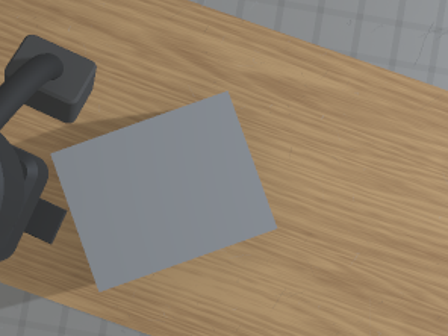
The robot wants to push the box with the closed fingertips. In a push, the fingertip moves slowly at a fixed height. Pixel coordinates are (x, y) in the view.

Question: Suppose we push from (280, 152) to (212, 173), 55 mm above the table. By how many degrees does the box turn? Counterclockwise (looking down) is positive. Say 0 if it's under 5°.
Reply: 0

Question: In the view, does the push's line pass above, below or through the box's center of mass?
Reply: Through it

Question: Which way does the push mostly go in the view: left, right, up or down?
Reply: left
